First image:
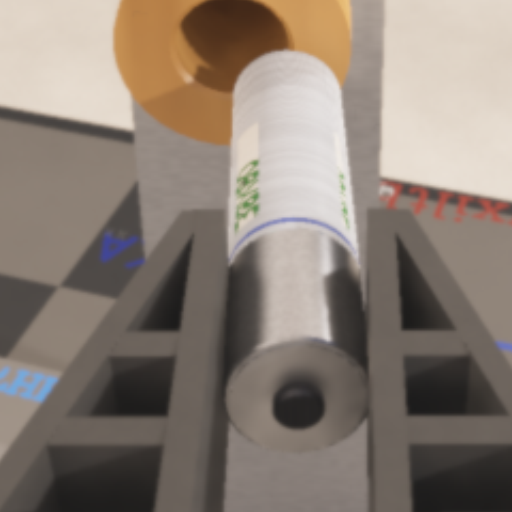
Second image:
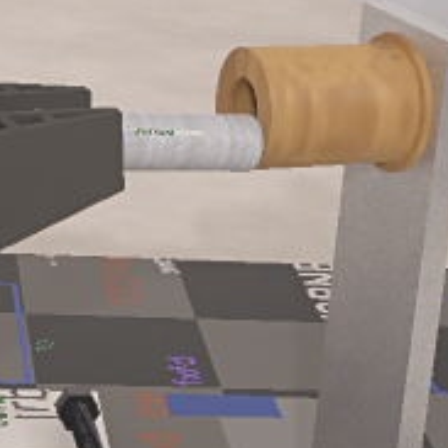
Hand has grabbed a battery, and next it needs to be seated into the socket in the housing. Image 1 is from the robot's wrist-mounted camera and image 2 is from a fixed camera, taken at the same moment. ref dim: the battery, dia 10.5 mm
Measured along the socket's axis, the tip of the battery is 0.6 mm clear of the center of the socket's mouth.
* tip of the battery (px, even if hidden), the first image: (286, 96)
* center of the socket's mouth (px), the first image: (232, 48)
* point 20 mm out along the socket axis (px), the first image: (216, 170)
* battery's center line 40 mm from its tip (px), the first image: (296, 362)
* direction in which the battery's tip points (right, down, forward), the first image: [-0.05, -0.46, 0.89]
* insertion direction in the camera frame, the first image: [0.00, -0.52, 0.85]
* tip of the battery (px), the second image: (250, 143)
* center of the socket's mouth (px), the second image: (242, 108)
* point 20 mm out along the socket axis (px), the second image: (145, 112)
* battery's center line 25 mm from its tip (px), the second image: (130, 141)
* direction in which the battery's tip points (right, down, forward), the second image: [0.87, 0.00, 0.49]
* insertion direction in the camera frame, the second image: [0.90, -0.06, 0.43]
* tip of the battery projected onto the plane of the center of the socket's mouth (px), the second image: (252, 143)
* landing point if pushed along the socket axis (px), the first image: (287, 93)
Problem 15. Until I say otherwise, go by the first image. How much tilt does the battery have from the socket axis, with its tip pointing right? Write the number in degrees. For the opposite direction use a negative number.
-2.4
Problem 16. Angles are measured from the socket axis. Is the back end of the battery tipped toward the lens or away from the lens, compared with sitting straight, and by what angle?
Toward the lens, 4.6°
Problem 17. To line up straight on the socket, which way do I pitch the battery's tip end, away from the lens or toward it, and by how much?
Toward the lens, 4.6°
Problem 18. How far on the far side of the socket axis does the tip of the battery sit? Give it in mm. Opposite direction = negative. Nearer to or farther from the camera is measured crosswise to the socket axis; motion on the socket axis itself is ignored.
5
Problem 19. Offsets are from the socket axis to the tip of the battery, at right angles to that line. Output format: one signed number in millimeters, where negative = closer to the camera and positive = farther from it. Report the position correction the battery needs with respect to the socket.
-5
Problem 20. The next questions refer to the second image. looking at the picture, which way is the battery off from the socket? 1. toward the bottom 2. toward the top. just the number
1
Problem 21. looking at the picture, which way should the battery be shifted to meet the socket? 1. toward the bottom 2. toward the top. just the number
2
